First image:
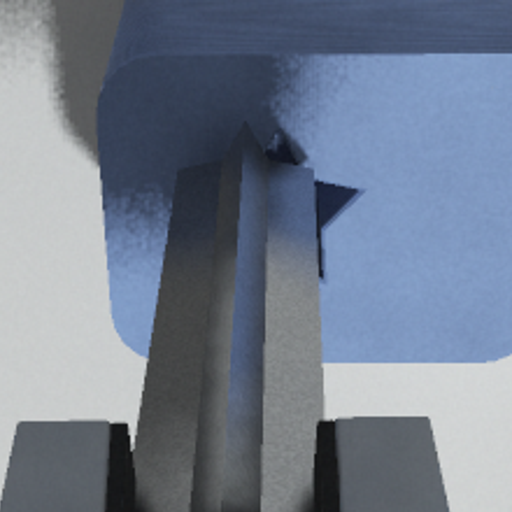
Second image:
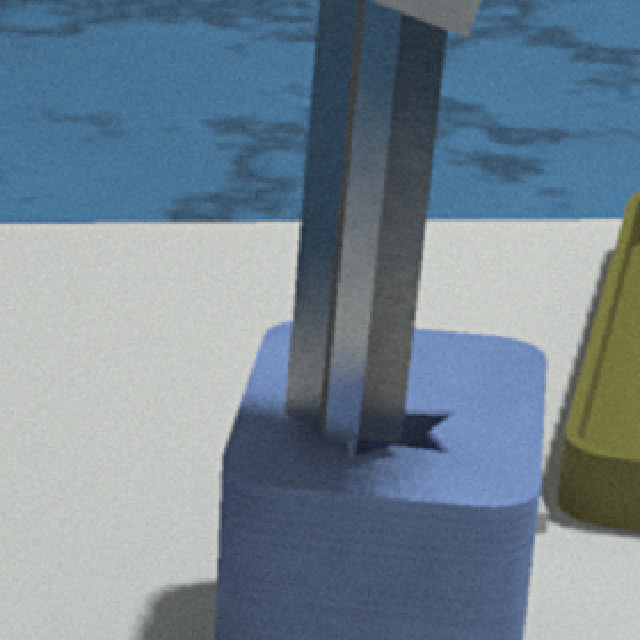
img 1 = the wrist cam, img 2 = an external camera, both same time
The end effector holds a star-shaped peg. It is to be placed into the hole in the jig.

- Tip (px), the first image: [245, 190]
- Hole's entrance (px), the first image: [276, 216]
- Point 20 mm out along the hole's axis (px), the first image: [279, 282]
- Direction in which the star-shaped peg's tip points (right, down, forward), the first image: [0.04, -0.68, 0.73]
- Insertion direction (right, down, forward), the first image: [0.02, -0.66, 0.75]
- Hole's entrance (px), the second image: [383, 425]
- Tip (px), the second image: [349, 422]
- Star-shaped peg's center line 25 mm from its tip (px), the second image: [365, 267]
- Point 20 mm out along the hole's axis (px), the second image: [392, 302]
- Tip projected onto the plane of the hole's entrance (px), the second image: [348, 434]
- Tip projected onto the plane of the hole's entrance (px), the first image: [245, 184]
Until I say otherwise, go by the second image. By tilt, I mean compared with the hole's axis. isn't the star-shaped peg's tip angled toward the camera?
no
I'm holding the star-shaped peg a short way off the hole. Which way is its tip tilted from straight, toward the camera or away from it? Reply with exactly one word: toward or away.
away
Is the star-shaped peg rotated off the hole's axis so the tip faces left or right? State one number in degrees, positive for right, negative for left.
-2
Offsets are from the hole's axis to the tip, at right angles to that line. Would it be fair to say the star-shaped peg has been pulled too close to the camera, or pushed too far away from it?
pulled
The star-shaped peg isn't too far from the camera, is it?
No, it isn't.
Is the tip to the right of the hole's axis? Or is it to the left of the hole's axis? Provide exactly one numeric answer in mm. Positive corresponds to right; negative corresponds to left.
-5
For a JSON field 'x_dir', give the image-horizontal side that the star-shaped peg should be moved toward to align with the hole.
right
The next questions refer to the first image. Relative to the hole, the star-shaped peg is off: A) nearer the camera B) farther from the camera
A
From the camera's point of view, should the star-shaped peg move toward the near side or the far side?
Toward the far side.
